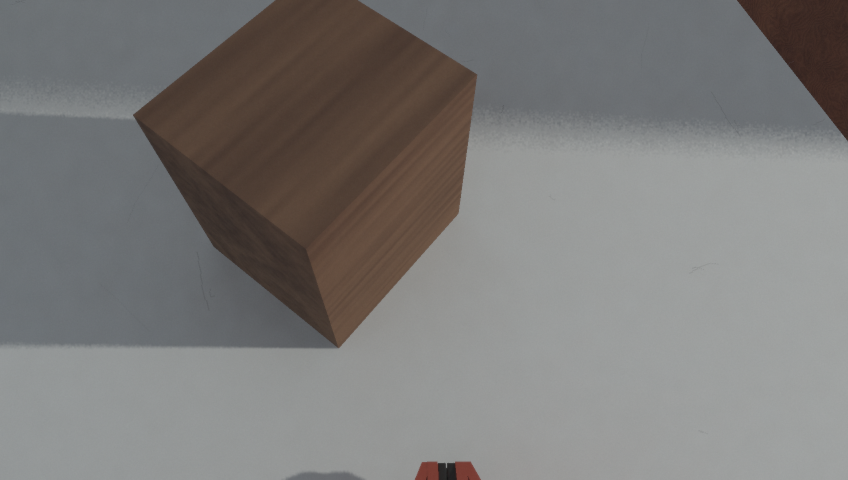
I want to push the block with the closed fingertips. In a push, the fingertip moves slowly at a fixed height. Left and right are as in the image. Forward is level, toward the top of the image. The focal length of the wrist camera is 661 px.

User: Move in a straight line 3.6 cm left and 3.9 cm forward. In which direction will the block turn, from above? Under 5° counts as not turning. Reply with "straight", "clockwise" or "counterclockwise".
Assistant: clockwise
